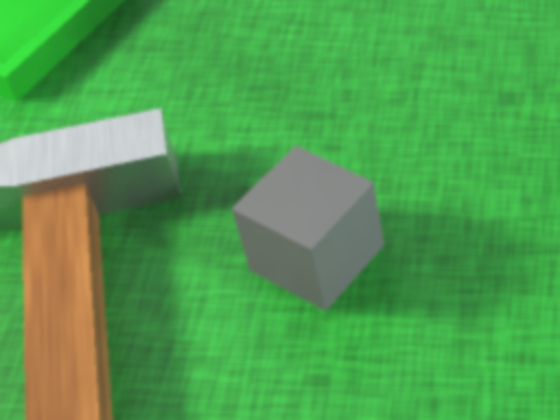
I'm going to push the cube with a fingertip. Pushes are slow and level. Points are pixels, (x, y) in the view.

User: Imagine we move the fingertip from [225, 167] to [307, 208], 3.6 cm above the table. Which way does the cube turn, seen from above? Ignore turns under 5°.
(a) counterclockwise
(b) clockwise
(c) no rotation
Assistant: c
